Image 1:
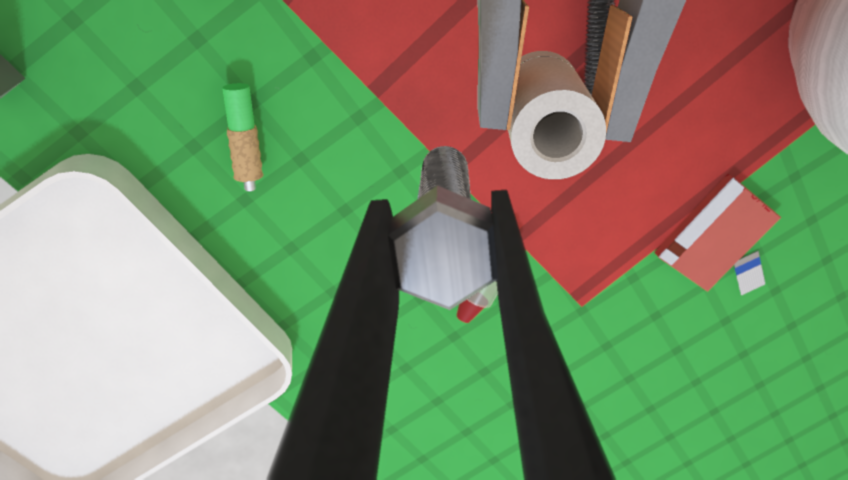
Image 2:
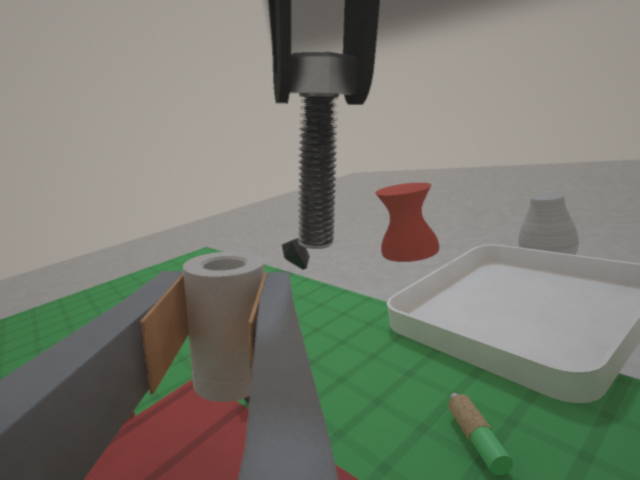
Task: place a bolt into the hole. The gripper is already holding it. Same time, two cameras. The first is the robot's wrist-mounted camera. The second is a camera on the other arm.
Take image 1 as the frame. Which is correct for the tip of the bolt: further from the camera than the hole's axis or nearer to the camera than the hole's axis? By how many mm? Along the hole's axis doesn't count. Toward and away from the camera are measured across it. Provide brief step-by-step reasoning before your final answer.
Image 1: tip at (444, 167), hole at (558, 136)
Image 2: tip at (315, 242), hole at (224, 262)
Let g be the gap along the axis, d the offset away from image 1's camera, and s the offset to the right in image 1
s ≈ -29.6 mm
In image 1 it looks -4.3 mm out along the axis: 0.39 g + 0.9 d + 0.21 s = -4.3
In image 2 it looks 4.4 mm out along the axis: 0.95 g + 0.3 d - 0.02 s = 4.4
Solving: g = 3.9 mm, d = 0.5 mm
Final answer: further, 0.5 mm
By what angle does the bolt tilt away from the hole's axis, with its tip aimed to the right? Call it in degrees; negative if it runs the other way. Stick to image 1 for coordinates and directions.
-1
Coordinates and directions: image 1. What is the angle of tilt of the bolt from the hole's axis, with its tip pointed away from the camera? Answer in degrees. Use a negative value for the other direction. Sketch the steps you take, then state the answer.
Tip at (444, 167)
50 mm back along its center line: (443, 247)
If it were straight, that would be at (443, 272)
The difference has a component of 23.8 px nearer to the camera
At about 4.61 px/mm, that's 23.8 / 4.61 = 5.2 mm
Its rear end leans asin(5.2 / 50) = 6° that way, so its tip points further from the camera
Final answer: 6
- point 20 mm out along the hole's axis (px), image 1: (571, 167)
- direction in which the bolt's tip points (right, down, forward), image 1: [0.03, -0.40, 0.92]
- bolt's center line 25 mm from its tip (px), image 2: (317, 166)
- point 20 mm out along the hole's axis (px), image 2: (220, 197)
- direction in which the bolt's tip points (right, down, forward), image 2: [-0.02, 0.94, 0.34]
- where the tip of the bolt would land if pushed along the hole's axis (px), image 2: (315, 253)
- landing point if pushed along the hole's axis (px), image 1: (444, 161)
